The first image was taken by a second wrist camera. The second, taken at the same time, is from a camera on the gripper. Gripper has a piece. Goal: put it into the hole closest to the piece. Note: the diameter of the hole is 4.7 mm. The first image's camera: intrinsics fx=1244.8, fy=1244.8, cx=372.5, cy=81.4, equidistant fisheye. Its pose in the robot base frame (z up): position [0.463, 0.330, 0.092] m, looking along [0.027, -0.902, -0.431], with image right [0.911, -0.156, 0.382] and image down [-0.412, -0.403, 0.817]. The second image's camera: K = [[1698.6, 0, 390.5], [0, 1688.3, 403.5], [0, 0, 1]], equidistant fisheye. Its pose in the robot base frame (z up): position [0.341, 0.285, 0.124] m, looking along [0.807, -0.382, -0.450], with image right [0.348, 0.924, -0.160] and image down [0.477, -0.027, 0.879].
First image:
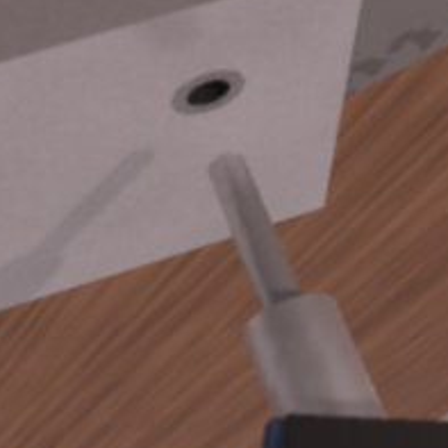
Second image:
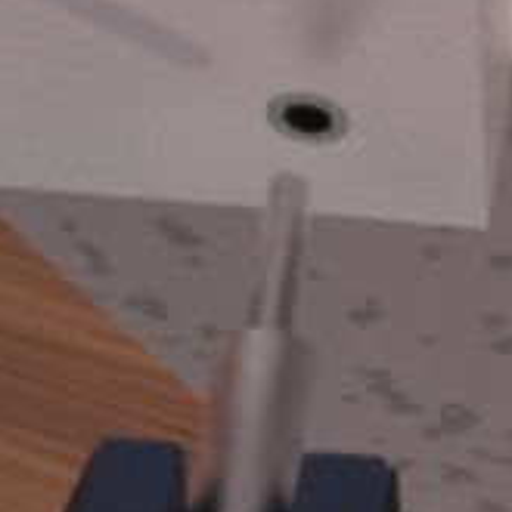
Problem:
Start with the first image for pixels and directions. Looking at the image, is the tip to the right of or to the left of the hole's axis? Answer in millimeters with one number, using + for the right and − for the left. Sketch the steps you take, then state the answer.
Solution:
Tip at [224, 160], hole at [208, 92]
Gap along the axis ≈ 7.8 mm
Pushed straight in, it lands at [198, 95]
Its miss has a component of 9.8 px to the left
Scale that way ≈ 9.9 px/mm
Offset = 9.8 / 9.9 = 1.0 mm
=> -1.0
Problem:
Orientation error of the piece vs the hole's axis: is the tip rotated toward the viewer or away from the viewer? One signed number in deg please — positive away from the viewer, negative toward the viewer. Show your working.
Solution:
If it were straight, the piece would be seen about 65° from end-on
It's seen about 60° from end-on
Its rear end leans 65 - 60 = 5° toward the viewer, so its tip points away from the viewer
=> 5
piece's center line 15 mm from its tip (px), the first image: [277, 291]
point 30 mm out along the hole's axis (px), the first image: [316, 362]
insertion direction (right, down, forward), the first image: [-0.38, -0.82, 0.43]
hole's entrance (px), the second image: [307, 118]
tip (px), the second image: [290, 180]
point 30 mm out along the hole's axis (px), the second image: [240, 405]
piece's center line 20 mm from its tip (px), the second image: [264, 376]
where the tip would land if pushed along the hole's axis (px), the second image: [306, 111]
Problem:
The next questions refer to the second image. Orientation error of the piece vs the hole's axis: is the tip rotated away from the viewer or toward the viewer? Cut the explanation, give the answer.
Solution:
away
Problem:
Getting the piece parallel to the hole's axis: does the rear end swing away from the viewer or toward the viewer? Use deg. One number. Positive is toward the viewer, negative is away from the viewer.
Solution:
-2
